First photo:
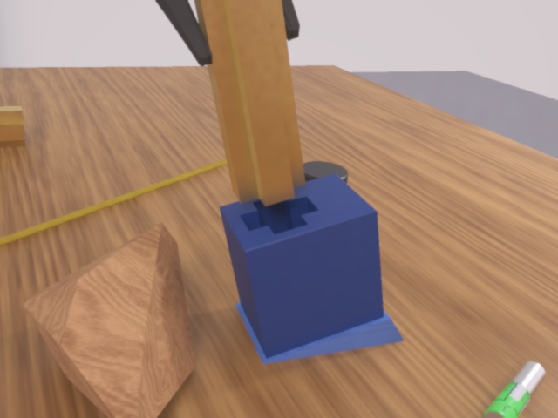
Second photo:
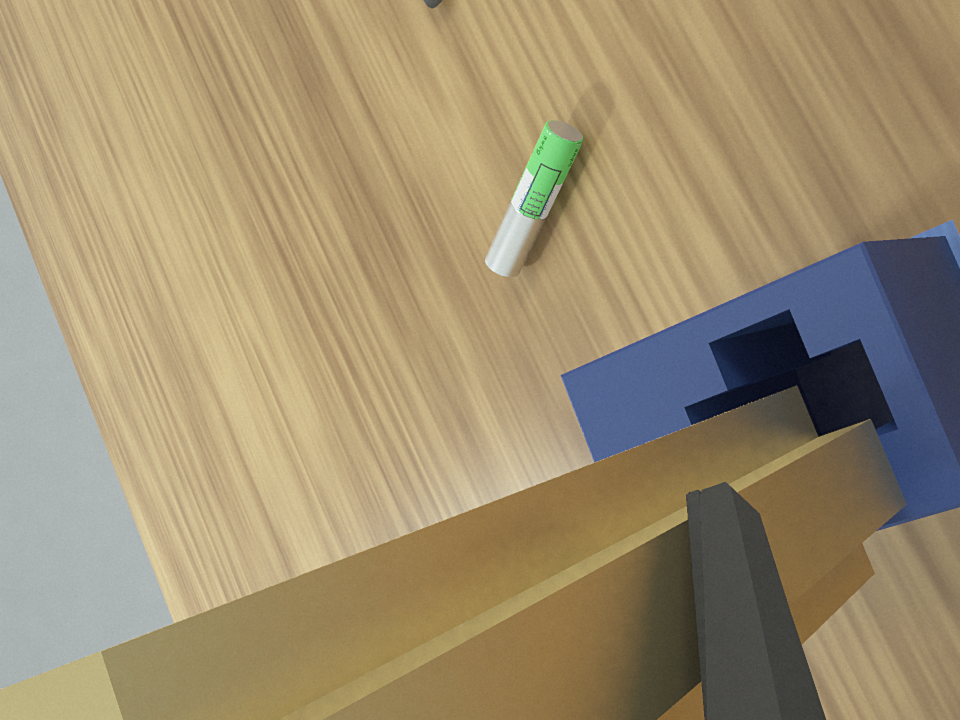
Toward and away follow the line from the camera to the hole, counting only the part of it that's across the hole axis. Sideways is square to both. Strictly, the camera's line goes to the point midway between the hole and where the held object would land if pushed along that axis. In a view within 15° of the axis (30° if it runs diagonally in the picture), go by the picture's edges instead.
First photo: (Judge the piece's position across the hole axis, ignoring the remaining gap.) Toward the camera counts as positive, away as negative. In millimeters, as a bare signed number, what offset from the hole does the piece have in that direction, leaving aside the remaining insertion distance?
-11
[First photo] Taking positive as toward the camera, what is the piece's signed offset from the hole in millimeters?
-11 mm
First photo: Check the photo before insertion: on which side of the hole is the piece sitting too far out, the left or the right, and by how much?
The left, 3 mm
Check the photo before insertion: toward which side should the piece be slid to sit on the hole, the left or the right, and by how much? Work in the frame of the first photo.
The right, 3 mm
